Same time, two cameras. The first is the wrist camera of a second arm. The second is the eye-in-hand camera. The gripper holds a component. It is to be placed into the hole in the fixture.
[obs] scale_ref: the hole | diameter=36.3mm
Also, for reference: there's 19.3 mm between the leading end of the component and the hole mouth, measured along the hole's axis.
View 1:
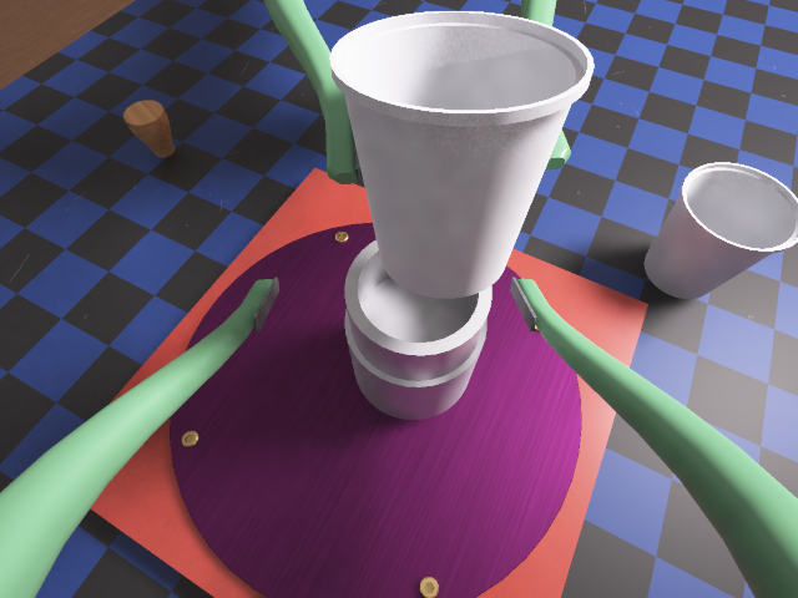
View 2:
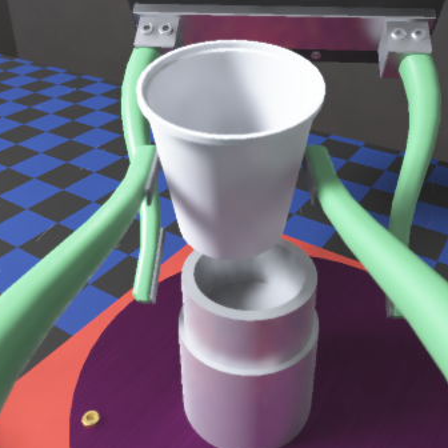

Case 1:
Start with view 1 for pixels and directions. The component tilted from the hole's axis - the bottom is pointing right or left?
Right

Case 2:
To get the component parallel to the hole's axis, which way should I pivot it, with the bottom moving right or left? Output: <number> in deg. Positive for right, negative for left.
-2

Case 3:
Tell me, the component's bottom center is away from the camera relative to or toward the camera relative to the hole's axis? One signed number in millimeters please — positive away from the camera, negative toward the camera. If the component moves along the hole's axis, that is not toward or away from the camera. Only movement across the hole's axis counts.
0

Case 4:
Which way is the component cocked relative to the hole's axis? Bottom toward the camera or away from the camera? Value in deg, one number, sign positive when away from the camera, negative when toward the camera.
-12

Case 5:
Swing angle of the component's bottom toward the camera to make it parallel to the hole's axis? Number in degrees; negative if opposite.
-12

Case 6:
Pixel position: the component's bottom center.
(442, 251)

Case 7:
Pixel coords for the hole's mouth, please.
(418, 287)

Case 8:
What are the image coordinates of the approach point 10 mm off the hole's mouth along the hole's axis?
(419, 268)

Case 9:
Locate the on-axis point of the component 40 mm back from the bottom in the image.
(455, 100)

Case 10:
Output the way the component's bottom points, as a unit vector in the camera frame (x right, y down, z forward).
[0.01, 0.67, 0.75]

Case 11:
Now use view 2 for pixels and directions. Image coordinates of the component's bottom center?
(232, 219)

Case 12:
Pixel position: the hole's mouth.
(249, 271)

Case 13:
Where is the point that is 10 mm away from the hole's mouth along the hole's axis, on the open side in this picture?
(249, 246)

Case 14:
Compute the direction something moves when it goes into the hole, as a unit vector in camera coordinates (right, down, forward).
[0.00, 0.88, 0.47]

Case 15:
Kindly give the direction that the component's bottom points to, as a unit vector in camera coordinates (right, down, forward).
[0.00, 0.77, 0.64]

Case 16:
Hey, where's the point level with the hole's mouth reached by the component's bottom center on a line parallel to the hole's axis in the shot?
(232, 268)

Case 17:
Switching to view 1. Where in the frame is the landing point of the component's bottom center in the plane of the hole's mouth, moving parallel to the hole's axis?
(437, 290)

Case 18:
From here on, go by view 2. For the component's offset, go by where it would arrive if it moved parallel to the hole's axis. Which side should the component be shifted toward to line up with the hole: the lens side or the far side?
the lens side

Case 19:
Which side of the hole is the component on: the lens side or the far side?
the far side

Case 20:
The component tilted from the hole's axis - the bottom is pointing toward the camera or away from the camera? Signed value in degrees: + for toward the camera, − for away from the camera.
-12

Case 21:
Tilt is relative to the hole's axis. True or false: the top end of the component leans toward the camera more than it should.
True
